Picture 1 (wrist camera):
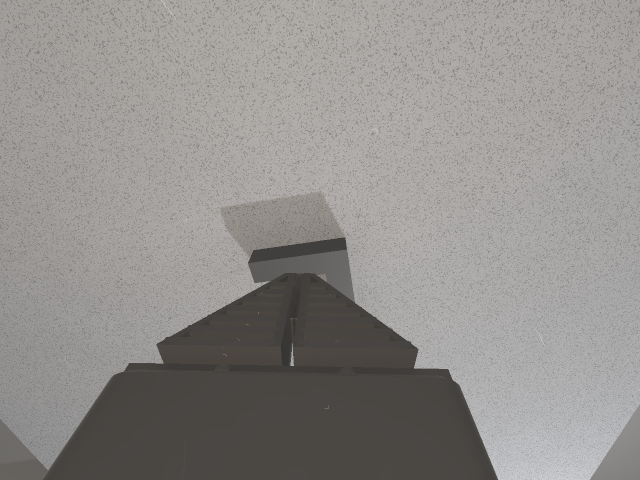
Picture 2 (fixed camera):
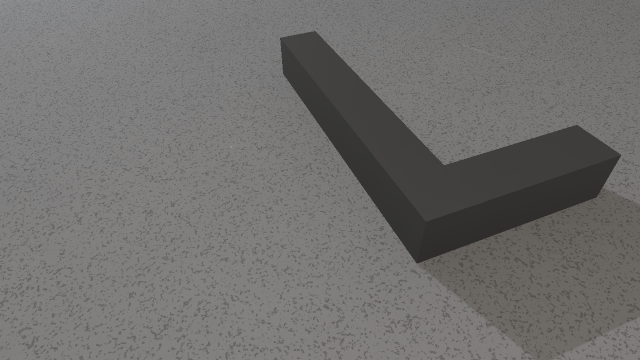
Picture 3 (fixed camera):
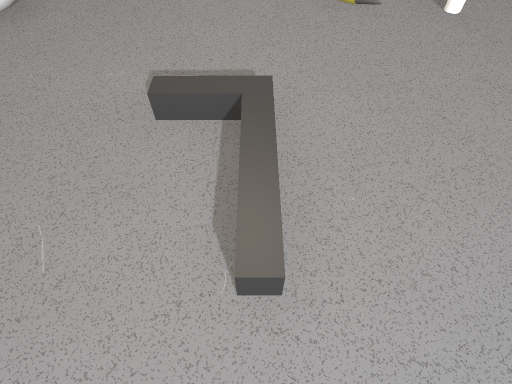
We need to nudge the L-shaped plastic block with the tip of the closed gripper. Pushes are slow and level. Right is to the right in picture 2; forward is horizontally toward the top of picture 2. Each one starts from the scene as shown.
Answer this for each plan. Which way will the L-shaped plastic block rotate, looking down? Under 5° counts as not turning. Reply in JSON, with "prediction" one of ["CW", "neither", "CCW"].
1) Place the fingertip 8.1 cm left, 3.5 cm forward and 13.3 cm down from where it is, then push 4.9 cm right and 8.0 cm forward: {"prediction": "CCW"}
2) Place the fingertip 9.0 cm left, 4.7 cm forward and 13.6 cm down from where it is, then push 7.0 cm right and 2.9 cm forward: {"prediction": "CCW"}
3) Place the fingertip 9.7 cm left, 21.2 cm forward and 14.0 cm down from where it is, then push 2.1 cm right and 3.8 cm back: {"prediction": "neither"}
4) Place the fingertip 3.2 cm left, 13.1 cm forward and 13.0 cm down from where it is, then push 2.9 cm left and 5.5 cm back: {"prediction": "CCW"}
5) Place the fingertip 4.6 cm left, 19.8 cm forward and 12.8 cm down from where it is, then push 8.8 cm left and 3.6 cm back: {"prediction": "CCW"}
